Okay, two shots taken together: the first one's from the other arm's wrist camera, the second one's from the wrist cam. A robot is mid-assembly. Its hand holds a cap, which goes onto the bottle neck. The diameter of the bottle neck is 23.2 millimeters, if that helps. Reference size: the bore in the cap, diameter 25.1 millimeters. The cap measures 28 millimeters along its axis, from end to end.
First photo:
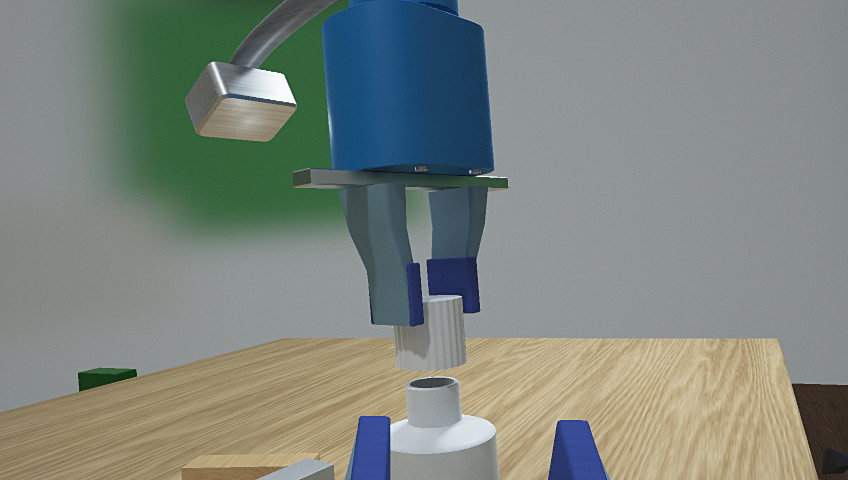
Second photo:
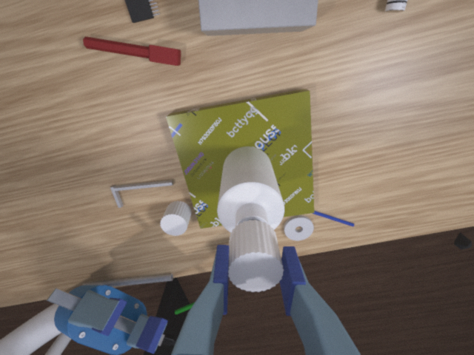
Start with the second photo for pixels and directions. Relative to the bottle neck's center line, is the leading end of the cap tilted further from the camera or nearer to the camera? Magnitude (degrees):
0°
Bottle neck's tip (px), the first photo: [431, 382]
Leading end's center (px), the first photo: [431, 363]
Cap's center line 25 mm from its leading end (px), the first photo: [426, 305]
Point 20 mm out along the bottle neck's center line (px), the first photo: [428, 335]
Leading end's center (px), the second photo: [252, 238]
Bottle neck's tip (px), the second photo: [252, 230]
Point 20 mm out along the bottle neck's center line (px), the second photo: [254, 251]
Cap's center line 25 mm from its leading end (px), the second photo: [255, 269]
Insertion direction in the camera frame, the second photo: [0.01, -0.45, 0.89]
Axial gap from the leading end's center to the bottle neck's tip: 8.2 mm
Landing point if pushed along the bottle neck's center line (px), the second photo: [252, 230]
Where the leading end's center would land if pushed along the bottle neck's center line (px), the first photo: [432, 382]
